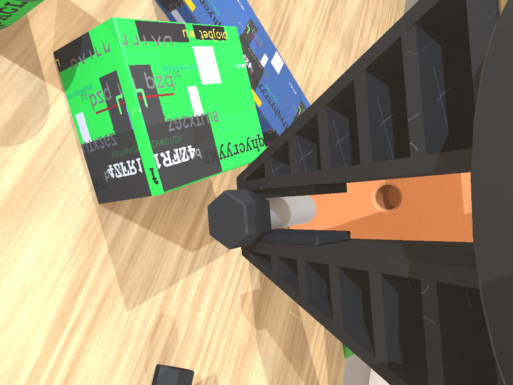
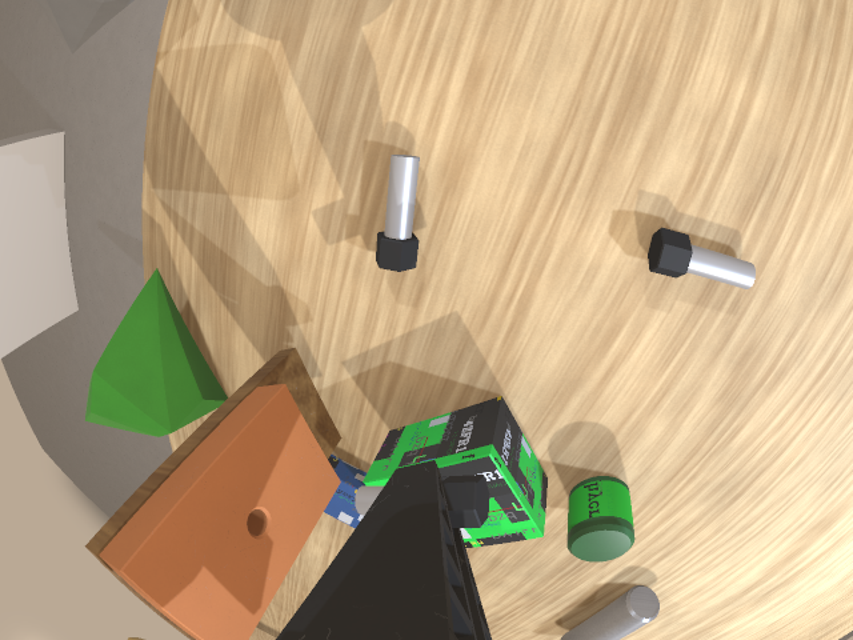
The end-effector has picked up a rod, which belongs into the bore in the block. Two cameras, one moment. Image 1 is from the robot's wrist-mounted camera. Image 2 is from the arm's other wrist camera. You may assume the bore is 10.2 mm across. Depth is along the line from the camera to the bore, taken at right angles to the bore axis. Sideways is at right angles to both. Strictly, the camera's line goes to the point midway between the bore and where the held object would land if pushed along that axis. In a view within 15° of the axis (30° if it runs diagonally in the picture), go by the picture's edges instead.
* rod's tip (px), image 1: [303, 208]
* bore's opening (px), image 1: [386, 197]
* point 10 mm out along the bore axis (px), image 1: [376, 198]
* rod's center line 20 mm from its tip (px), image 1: [269, 213]
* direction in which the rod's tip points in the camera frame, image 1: [0.60, -0.04, 0.80]
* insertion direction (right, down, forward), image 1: [0.60, -0.03, 0.80]
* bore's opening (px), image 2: [259, 522]
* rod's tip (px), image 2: [363, 500]
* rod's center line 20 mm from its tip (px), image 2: [418, 501]
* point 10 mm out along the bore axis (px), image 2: [278, 526]
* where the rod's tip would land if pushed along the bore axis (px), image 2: [278, 493]
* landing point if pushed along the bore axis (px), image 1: [352, 202]

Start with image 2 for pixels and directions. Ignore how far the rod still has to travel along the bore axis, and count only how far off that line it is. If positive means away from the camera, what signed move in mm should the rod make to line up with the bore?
-8.3 mm

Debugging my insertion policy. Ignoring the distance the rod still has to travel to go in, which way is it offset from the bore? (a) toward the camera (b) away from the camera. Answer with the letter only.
b
